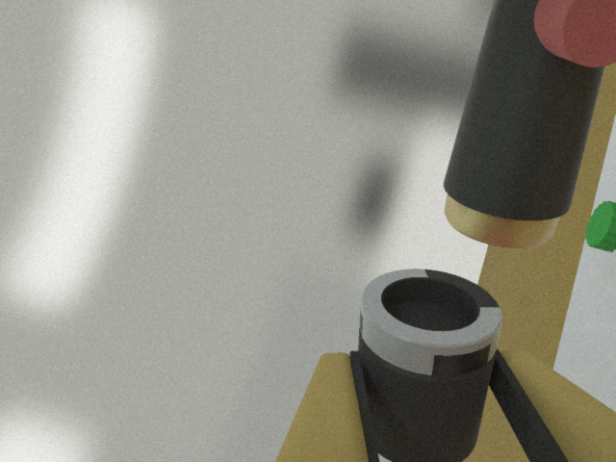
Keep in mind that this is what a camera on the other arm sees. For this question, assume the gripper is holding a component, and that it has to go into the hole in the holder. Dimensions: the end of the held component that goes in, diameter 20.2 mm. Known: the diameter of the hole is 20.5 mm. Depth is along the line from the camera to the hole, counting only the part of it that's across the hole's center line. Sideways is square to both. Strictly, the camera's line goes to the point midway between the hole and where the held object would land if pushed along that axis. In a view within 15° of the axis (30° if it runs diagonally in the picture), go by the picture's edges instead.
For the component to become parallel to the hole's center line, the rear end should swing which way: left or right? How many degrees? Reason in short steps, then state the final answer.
Leading end at (496, 221)
30 mm back along its center line: (539, 59)
If it were straight, that would be at (526, 57)
The difference has a component of 11.5 px right
At about 6.65 px/mm, that's 11.5 / 6.65 = 1.7 mm
Its rear end leans asin(1.7 / 30) = 3° that way, so its leading end points left
=> 3 degrees left

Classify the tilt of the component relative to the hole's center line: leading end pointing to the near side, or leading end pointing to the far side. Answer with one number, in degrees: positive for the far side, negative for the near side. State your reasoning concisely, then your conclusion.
Leading end at (496, 221)
30 mm back along its center line: (539, 59)
If it were straight, that would be at (526, 57)
The difference has a component of 1.5 px to the near side
At about 0.61 px/mm, that's 1.5 / 0.61 = 2.5 mm
Its rear end leans asin(2.5 / 30) = 5° that way, so its leading end points to the far side
=> 5

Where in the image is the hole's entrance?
(429, 301)

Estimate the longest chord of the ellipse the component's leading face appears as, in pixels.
106

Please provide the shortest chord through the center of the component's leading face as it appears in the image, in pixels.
44

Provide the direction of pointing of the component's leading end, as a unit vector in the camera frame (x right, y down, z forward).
[-0.02, 0.86, 0.51]

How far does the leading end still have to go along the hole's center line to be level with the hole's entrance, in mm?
20.5 mm

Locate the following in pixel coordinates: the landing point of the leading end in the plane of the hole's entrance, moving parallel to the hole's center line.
(480, 309)

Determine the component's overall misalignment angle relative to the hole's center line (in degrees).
6
